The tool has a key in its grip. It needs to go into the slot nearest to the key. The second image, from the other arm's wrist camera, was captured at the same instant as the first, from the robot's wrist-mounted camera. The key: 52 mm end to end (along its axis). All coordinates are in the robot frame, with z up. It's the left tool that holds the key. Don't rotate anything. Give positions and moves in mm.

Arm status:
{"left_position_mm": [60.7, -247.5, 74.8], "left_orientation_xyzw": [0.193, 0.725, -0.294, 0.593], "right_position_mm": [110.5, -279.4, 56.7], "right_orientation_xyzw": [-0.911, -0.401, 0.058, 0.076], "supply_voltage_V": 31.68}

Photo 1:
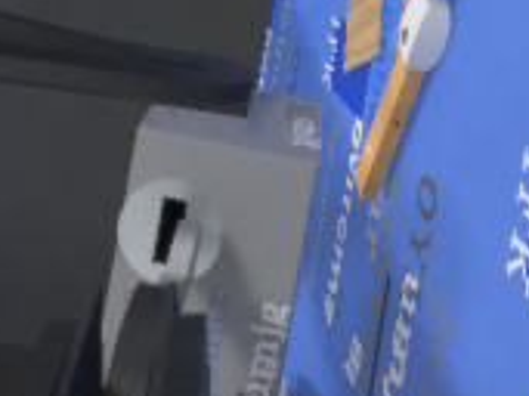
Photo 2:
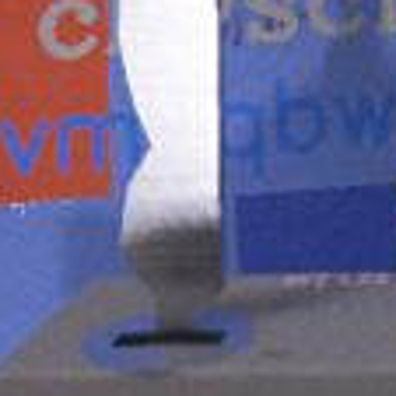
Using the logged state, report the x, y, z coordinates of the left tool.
[60.7, -247.5, 74.8]
